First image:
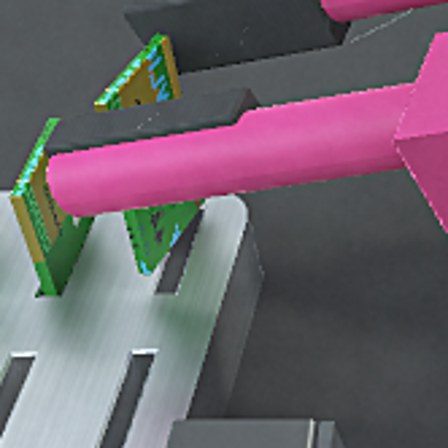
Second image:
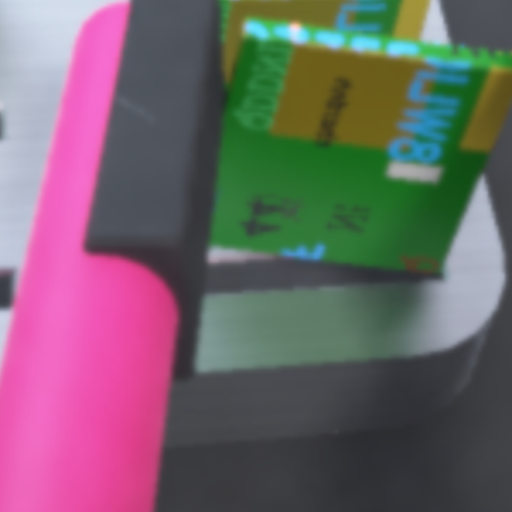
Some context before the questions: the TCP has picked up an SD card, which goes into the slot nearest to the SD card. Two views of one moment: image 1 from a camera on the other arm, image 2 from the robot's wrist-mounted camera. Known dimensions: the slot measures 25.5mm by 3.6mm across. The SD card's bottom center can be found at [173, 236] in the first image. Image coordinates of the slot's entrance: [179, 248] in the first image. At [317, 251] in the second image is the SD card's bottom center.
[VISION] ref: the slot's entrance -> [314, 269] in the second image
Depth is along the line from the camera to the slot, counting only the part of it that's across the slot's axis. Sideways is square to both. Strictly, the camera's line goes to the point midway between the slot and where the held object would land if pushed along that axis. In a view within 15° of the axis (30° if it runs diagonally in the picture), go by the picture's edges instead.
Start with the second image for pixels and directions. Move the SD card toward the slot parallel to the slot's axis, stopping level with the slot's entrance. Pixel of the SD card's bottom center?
[313, 265]

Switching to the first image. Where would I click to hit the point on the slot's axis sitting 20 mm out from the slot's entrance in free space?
[151, 149]

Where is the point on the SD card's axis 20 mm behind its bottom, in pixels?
[148, 134]

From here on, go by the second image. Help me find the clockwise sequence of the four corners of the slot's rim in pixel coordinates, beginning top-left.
[180, 261], [438, 245], [445, 276], [184, 293]

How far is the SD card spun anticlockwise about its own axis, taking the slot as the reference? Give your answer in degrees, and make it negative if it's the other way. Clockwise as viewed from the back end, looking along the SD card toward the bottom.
-10.6

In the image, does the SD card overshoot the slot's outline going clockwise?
Yes.

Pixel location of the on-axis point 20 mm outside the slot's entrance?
[345, 145]

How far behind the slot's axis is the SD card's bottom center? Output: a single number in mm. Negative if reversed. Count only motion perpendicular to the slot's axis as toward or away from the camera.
+0.4

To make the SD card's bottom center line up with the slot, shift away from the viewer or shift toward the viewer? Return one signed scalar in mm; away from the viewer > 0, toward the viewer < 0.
-0.4

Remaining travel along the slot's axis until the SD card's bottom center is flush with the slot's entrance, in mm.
2.4 mm

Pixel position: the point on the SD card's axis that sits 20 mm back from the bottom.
[358, 128]

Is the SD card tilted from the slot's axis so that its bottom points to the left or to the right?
Left

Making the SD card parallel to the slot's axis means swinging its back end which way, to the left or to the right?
Left

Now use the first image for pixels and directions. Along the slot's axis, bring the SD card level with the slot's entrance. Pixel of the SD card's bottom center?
[177, 248]

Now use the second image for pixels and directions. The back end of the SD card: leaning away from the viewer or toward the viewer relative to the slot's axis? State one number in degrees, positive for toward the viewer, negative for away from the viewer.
+0.1

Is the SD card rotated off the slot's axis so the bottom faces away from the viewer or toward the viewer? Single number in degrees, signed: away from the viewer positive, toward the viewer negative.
+0.1

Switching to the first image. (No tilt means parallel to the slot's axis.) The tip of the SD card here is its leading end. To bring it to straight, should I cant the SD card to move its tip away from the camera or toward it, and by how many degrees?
Tip away from the camera, 1.7°

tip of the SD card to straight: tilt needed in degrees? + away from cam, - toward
+1.7°

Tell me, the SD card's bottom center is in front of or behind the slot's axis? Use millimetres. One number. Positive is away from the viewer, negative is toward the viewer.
+0.2
